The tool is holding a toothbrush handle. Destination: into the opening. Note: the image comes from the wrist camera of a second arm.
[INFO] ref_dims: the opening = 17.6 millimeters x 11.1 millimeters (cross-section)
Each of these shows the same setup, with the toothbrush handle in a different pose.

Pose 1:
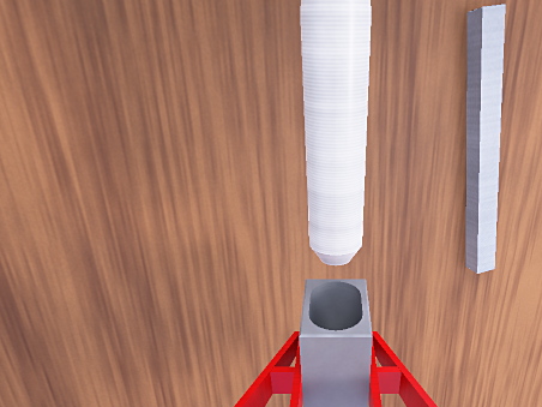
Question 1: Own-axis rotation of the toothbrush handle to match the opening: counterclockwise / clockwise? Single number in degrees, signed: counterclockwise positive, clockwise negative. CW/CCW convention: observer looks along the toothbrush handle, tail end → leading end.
0.0
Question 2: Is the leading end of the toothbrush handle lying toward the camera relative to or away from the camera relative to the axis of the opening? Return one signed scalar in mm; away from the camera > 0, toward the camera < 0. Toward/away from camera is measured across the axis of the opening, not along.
0
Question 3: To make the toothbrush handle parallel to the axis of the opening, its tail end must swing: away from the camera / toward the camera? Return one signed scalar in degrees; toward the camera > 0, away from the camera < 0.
0.0
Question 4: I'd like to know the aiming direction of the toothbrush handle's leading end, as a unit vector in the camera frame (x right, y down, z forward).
[0.00, 0.83, 0.55]

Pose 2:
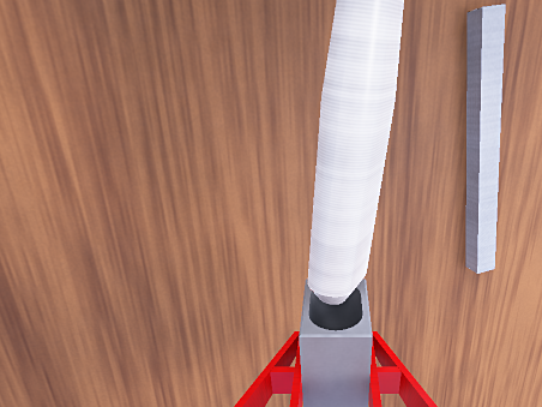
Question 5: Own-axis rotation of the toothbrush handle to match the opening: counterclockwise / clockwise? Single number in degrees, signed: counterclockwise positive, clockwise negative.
24.1
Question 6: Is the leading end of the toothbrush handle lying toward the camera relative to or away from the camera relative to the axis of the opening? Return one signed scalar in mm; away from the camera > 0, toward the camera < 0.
2
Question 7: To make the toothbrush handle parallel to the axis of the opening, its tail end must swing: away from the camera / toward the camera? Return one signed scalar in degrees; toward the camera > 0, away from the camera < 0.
0.4
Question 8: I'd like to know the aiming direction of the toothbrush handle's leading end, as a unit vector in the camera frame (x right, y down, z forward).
[-0.10, 0.83, 0.54]

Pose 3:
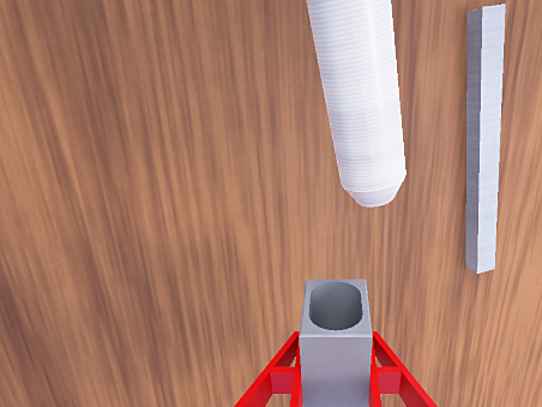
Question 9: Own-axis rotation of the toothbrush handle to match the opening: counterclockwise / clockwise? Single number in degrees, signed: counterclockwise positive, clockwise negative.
0.4
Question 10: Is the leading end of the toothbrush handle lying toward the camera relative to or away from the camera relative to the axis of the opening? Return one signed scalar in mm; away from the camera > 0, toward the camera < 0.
-7
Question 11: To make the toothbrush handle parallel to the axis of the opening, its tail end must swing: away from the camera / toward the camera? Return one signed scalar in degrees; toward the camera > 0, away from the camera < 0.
-4.4
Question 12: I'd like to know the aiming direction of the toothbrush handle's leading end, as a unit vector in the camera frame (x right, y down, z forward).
[0.19, 0.78, 0.60]

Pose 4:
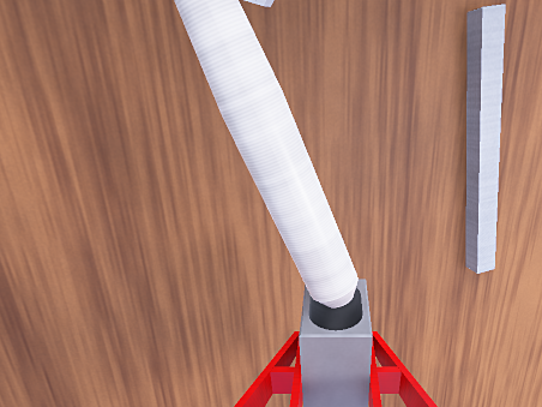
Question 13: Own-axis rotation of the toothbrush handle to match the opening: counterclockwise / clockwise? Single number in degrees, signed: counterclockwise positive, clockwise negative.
-12.3
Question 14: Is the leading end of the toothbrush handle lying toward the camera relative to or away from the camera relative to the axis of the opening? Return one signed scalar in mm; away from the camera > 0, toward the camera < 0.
-2
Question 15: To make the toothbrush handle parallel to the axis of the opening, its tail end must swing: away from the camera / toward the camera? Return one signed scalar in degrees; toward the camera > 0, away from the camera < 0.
0.2
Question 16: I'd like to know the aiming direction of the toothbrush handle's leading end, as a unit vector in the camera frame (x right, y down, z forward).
[0.35, 0.78, 0.51]

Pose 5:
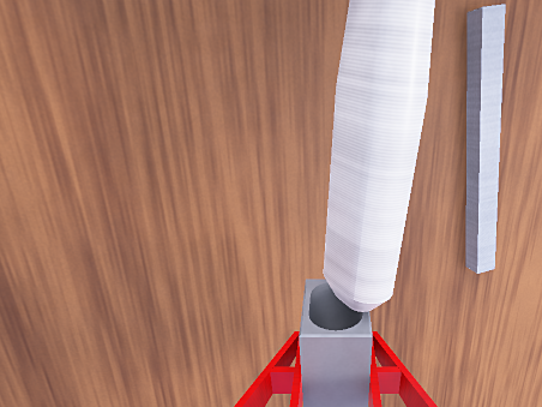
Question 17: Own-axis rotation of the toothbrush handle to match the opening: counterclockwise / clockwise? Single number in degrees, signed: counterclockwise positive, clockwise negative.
-35.7
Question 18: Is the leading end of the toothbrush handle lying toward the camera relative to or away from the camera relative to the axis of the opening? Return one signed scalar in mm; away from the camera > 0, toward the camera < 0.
-2
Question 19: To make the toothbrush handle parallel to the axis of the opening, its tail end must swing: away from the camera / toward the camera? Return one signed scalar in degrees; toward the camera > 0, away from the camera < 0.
1.9
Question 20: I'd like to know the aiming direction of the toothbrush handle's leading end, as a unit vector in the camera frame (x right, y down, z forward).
[-0.08, 0.85, 0.53]

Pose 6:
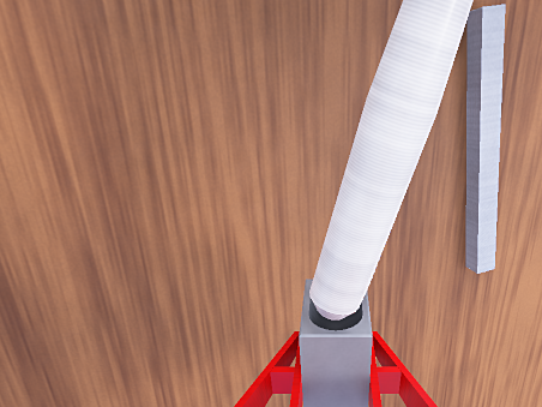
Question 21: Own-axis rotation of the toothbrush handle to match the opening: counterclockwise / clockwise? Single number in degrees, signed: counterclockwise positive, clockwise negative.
17.6
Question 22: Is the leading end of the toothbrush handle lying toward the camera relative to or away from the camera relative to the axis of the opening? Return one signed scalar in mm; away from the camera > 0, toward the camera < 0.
-5
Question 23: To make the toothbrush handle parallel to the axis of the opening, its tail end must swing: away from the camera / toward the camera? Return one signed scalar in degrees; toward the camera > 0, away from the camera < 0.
-1.8
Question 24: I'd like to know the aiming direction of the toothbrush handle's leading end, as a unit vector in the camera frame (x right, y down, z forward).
[-0.27, 0.79, 0.56]

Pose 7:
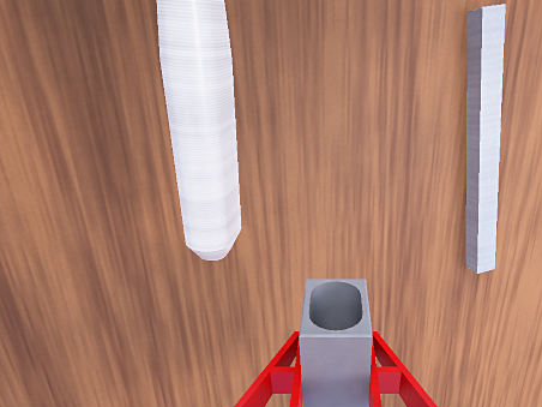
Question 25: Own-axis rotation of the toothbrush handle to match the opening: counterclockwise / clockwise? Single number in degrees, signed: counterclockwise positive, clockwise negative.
5.6
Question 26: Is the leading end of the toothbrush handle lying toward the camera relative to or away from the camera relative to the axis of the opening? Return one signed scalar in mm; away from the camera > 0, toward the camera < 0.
16
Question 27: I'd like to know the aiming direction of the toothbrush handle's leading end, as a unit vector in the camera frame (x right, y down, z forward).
[-0.08, 0.83, 0.55]

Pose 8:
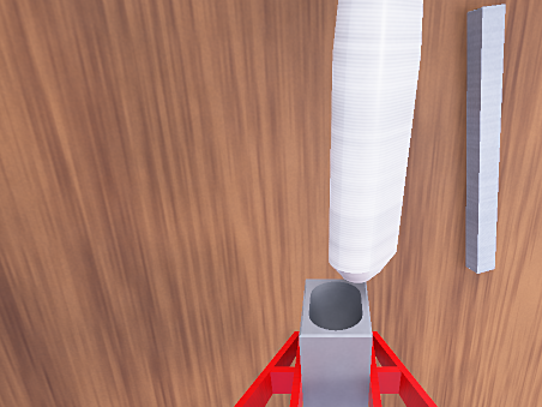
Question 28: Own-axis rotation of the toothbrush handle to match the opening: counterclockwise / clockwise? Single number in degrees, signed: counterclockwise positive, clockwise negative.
37.6
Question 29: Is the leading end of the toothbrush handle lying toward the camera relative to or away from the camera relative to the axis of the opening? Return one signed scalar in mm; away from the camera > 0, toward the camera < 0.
1
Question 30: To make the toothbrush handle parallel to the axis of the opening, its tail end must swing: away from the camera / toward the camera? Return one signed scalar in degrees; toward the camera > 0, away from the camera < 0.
0.1
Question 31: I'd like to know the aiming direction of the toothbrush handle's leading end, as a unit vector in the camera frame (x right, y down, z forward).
[-0.03, 0.83, 0.55]
